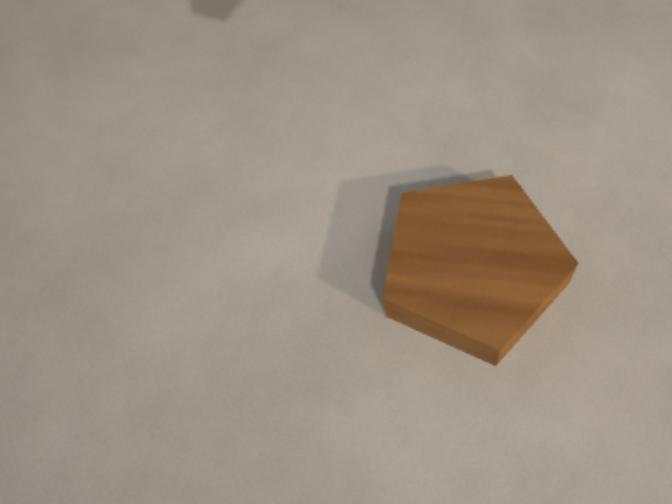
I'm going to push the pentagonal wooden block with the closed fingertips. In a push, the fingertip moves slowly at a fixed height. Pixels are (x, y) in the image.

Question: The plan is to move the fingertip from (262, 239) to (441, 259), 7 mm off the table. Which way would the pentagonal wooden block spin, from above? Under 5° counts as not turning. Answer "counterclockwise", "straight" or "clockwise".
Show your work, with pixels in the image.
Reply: In the image, it goes mostly right.
The center of mass is at (473, 262).
The push's line passes through the center of mass.
Pushing right, through the center of mass, slides it with almost no turn.
Answer: straight
